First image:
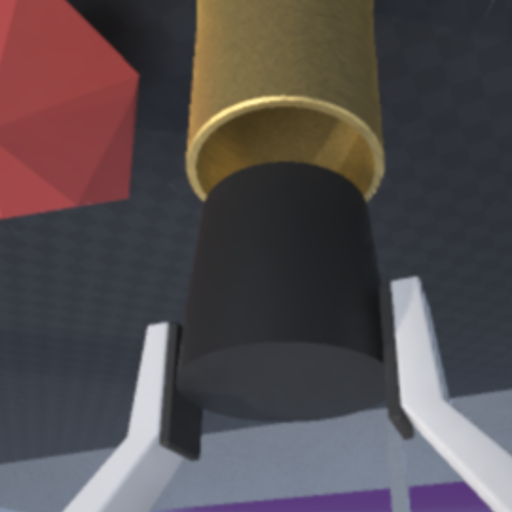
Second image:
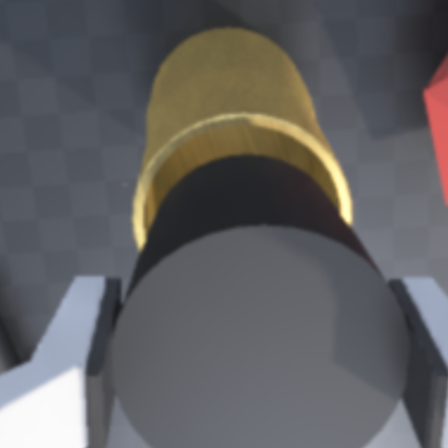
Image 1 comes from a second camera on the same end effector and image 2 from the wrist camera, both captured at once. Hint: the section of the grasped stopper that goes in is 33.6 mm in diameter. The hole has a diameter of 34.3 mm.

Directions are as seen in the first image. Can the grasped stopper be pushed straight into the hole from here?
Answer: Yes. It's lined up and straight, so push it straight in.
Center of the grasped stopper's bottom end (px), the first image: (285, 218)
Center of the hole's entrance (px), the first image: (285, 174)
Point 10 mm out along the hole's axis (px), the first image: (285, 217)
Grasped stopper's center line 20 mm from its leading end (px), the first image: (285, 313)
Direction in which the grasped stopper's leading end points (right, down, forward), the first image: [0.00, -0.92, 0.40]
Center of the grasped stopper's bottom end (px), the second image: (245, 245)
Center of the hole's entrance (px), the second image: (242, 220)
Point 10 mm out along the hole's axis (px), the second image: (245, 244)
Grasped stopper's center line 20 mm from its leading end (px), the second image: (253, 306)
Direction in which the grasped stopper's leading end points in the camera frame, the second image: [-0.02, -0.32, 0.95]
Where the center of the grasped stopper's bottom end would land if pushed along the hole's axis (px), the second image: (242, 220)
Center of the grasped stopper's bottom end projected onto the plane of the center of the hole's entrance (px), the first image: (285, 174)
